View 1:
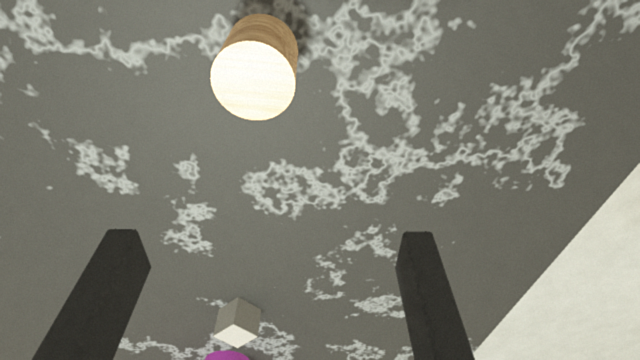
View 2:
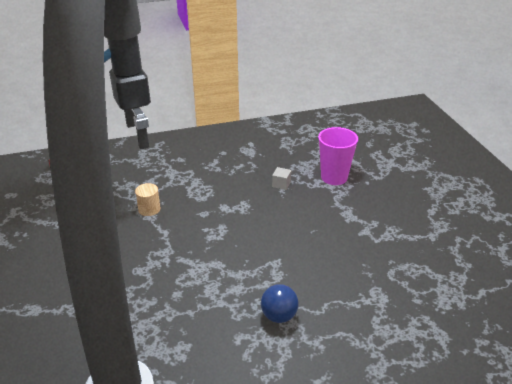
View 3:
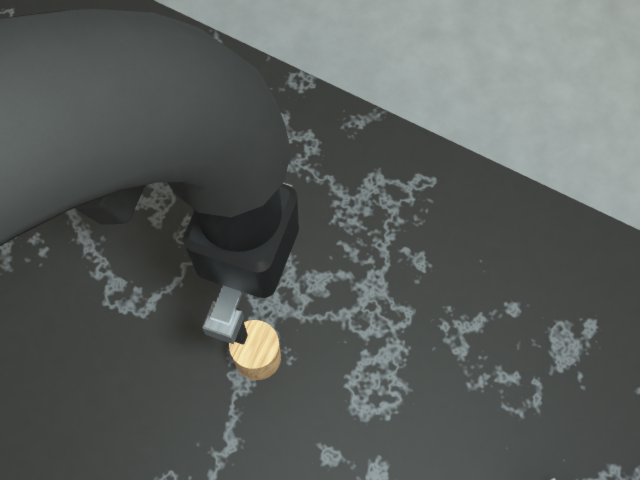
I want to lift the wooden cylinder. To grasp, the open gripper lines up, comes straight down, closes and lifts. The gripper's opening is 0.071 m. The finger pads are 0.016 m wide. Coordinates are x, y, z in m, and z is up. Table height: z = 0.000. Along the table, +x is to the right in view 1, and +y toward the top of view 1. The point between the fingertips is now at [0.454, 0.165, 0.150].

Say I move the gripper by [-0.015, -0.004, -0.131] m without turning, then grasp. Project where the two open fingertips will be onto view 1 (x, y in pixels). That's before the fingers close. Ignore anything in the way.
[203, 74] and [330, 76]

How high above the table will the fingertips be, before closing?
0.019 m

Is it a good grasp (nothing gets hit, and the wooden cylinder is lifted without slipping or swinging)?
Yes.

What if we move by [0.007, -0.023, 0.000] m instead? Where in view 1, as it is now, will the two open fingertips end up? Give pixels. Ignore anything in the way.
[189, 294] and [410, 294]

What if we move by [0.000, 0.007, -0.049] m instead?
[186, 132] and [377, 135]

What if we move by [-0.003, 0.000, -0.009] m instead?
[146, 224] and [382, 226]

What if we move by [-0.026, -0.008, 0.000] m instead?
[65, 264] and [307, 266]

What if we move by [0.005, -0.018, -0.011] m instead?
[188, 257] and [400, 259]

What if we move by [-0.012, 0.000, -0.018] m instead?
[128, 203] and [350, 205]

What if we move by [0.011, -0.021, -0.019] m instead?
[211, 243] and [410, 245]

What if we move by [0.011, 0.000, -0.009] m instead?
[195, 222] and [429, 224]
